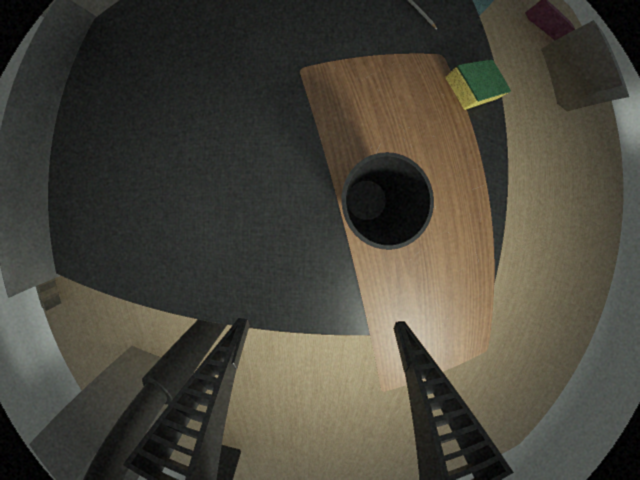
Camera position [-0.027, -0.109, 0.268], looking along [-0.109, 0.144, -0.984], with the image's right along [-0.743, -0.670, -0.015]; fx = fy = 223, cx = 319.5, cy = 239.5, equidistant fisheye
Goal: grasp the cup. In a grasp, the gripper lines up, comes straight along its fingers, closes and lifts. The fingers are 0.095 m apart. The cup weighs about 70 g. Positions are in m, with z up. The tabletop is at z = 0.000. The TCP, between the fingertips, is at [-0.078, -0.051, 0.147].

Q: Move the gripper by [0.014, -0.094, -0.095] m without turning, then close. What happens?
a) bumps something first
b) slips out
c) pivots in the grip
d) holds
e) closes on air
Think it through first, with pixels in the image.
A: Open fingertips: [327, 197] and [419, 201]
Their height above the table: 0.052 m
Way in: clear.
The fingers overlap it by 0.054 m from their tips.
Width at the pads: 0.070 m
Once gripped, the pads press on it about 10° from head-on.
Weight: about 70 g
Center of mass: [375, 200]
The pads can hold that.
Answer: d

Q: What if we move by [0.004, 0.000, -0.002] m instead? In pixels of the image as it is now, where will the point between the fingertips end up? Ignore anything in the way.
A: [316, 321]

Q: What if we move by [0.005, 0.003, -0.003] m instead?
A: [312, 322]

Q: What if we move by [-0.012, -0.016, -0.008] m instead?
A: [351, 314]

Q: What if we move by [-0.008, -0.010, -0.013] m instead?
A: [340, 313]
